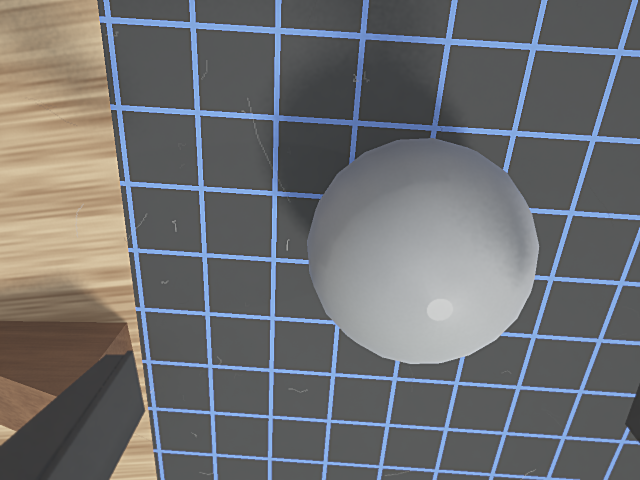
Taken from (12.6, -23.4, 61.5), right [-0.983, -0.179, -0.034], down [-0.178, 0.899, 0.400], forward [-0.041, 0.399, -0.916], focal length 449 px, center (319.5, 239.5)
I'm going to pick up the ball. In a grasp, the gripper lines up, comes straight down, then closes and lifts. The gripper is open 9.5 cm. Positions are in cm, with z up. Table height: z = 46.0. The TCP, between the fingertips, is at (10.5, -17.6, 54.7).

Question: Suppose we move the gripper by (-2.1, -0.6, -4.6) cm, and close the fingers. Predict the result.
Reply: It's held firmly, and lifts cleanly.
